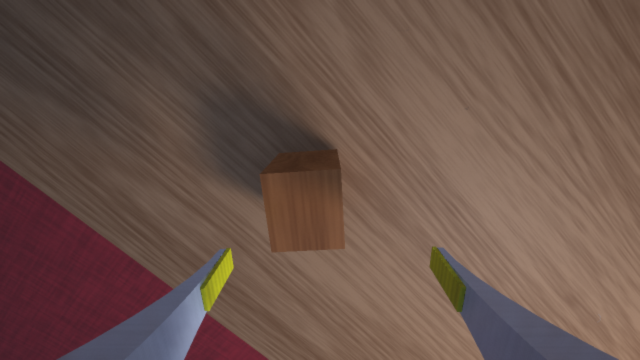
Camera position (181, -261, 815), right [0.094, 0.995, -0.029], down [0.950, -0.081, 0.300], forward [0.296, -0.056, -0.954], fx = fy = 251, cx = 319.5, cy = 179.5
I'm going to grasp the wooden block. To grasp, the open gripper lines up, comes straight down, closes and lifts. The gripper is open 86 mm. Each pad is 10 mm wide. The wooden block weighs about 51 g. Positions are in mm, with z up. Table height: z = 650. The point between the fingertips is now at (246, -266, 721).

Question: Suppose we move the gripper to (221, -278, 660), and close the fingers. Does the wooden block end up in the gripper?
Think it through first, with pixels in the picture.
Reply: Open fingertips: (241, 170) and (375, 167)
Their height above the table: 10 mm
Way in: clear.
The fingers overlap it by 41 mm from their tips.
Width at the pads: 38 mm
Once gripped, the pads press on it head-on.
Weight: about 51 g
Center of mass: (308, 194), 12 mm horizontally from the middle of where it's gripped
The pads can hold that.
Answer: Yes.
